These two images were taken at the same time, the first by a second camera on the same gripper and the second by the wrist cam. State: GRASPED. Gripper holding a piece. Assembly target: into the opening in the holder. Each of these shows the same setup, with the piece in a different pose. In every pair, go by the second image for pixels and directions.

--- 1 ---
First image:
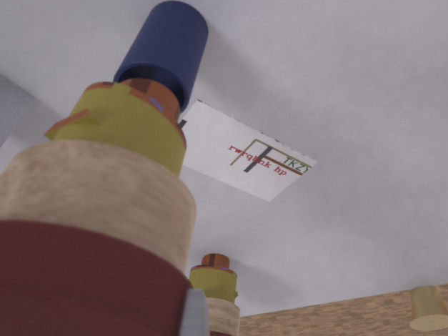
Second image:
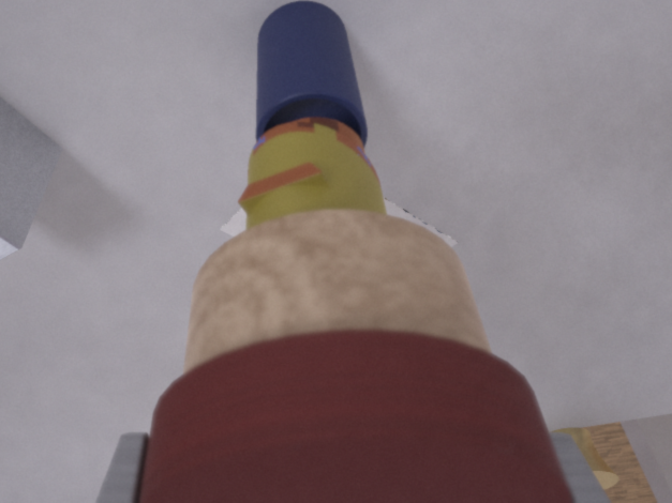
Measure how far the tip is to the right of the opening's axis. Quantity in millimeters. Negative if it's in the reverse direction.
0.0
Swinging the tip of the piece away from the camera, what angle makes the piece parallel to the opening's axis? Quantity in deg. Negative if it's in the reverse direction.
0.0
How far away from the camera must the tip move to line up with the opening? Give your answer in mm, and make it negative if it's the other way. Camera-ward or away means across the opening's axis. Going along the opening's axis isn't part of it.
0.0
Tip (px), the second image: (313, 155)
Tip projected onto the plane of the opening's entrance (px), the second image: (311, 139)

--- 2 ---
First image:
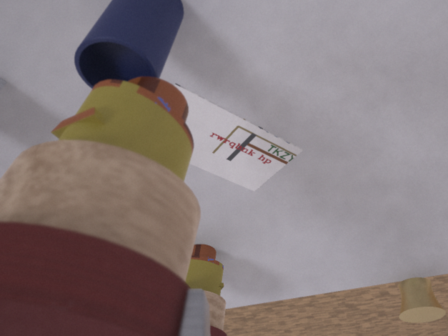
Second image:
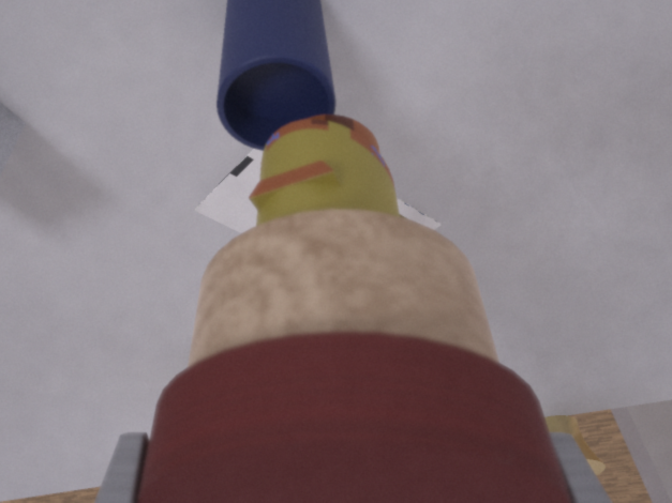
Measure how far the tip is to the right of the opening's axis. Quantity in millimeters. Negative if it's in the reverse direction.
11.3
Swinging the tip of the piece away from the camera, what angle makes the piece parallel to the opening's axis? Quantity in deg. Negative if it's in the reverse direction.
-0.6
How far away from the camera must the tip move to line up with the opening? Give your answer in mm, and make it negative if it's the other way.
-11.2
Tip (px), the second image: (327, 153)
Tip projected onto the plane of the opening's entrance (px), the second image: (326, 140)

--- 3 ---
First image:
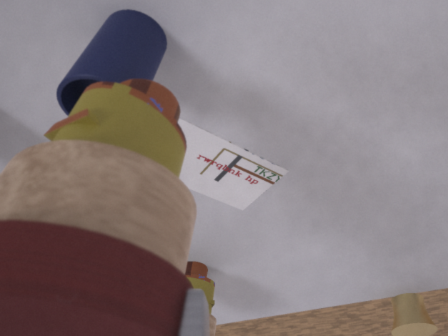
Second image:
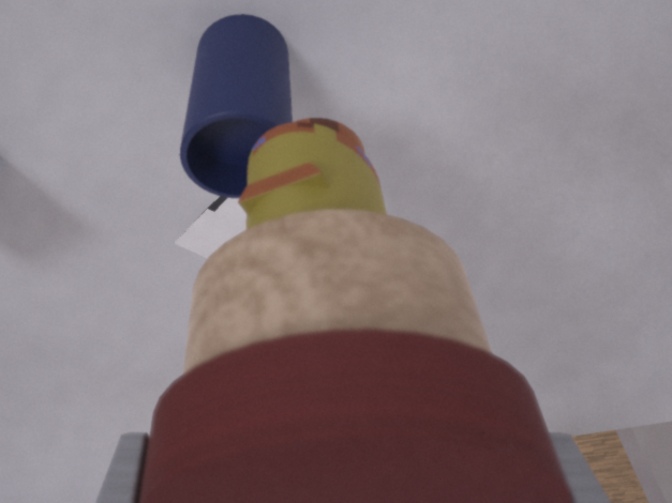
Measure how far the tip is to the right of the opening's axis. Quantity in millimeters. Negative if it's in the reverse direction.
18.4
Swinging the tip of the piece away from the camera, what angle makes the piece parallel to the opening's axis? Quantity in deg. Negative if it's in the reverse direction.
0.0
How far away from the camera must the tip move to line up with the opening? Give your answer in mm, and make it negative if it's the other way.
0.5
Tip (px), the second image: (313, 156)
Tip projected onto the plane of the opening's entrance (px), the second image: (313, 155)

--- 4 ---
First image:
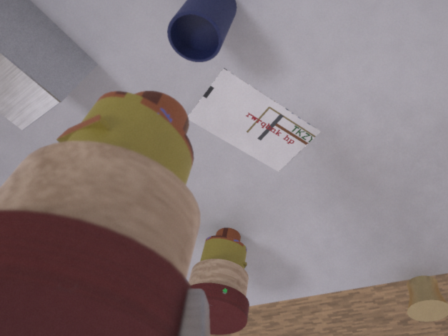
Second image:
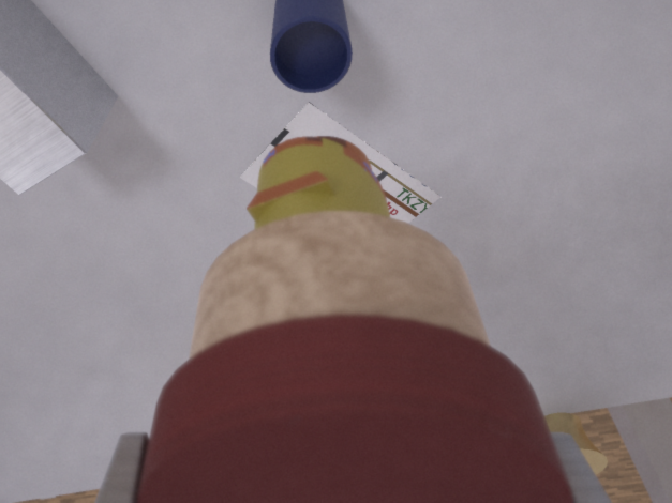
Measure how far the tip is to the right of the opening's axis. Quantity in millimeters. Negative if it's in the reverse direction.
1.6
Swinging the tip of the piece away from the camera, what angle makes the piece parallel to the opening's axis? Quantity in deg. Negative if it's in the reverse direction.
1.9
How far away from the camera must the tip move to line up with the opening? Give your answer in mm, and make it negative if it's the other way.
-2.5
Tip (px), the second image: (322, 174)
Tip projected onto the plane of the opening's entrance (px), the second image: (316, 63)
